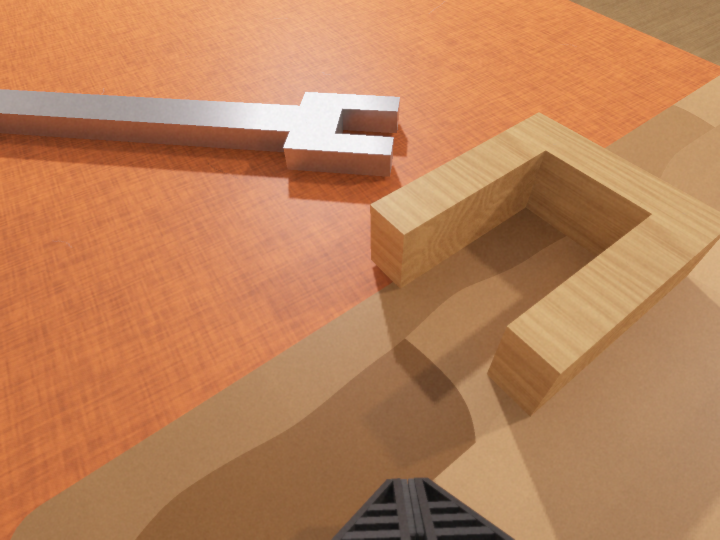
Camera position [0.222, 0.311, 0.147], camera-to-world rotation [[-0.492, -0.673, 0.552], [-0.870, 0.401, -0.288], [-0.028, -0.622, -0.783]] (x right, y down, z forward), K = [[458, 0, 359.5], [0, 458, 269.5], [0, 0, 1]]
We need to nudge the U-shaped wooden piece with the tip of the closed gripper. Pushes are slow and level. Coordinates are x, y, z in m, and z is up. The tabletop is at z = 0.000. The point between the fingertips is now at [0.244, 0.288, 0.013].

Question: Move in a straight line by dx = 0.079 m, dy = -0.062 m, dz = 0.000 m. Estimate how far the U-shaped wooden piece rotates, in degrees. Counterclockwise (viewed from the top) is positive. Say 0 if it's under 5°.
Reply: -10

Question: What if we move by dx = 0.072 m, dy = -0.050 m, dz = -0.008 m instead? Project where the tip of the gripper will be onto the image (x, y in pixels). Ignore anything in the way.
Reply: [413, 260]

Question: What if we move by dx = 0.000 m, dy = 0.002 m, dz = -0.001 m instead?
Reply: [401, 497]

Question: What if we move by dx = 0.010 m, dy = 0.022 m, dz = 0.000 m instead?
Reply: [318, 499]

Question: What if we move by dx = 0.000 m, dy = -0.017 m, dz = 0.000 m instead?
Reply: [459, 458]

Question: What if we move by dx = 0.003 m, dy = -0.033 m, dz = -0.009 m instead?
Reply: [489, 433]

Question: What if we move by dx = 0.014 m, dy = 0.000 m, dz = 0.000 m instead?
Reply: [380, 445]
